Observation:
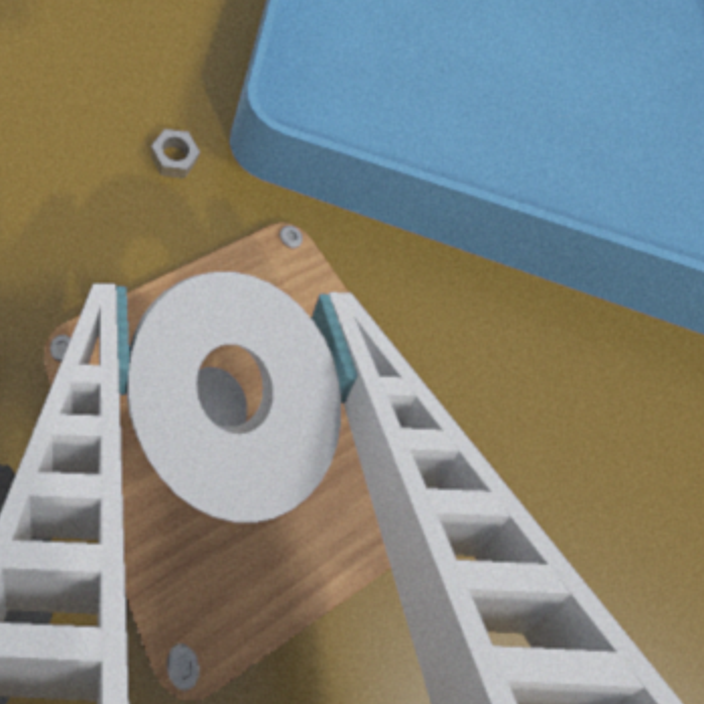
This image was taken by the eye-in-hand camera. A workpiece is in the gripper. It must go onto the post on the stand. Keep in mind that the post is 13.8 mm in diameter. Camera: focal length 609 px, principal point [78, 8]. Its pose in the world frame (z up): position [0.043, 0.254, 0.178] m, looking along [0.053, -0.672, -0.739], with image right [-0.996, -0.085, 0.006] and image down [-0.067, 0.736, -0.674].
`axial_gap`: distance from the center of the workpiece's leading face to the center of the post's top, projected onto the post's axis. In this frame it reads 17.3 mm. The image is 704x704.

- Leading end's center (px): [225, 383]
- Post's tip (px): [215, 402]
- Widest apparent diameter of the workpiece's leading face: 239 px
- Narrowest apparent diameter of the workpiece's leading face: 198 px
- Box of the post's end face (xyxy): [183, 366, 247, 441]
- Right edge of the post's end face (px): [246, 402]
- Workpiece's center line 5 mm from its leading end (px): [232, 386]
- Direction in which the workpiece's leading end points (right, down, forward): [-0.03, 0.42, 0.90]
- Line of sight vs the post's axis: 14.5°
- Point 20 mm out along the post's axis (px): [233, 382]
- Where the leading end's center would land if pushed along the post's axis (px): [211, 400]
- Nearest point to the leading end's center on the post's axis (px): [230, 385]
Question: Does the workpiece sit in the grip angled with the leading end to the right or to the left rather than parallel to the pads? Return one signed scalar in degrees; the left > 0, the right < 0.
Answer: 1.8
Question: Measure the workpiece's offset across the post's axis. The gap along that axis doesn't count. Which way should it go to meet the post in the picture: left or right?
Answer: Right
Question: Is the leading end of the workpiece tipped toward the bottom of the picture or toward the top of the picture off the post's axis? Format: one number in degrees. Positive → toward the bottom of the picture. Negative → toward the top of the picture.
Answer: -17.2
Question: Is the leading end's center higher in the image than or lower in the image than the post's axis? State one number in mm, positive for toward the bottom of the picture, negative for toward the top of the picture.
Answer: -0.4
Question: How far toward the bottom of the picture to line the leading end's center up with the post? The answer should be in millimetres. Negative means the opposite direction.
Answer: 0.4
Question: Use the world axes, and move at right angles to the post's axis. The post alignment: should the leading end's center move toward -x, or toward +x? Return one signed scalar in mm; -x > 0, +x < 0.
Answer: 0.9
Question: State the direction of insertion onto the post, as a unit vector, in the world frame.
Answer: [0.00, 0.00, -1.00]
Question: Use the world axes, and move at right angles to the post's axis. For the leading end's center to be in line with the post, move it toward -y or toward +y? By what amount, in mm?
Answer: +y, 0.4 mm
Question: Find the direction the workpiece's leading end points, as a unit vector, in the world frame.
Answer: [0.05, -0.29, -0.96]
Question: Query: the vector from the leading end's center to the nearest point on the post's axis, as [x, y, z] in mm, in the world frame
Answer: [-0.9, 0.4, 0.0]
